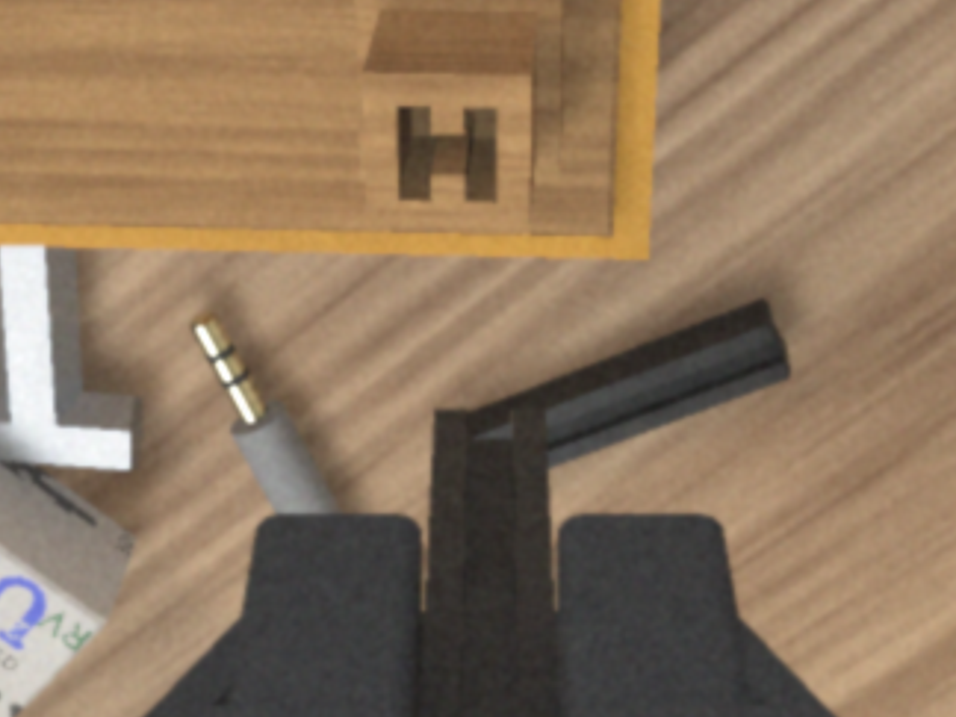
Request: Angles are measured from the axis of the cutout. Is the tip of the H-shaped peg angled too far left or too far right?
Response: Too far left

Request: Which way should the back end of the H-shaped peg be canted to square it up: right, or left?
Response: It should be canted left.

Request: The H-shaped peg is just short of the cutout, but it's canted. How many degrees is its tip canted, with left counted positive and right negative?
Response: +3°

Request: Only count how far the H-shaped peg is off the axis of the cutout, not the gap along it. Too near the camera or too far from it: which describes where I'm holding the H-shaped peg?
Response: Too far from it.

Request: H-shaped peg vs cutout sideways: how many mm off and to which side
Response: 6 mm, right

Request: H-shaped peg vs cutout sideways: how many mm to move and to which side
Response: 6 mm, left
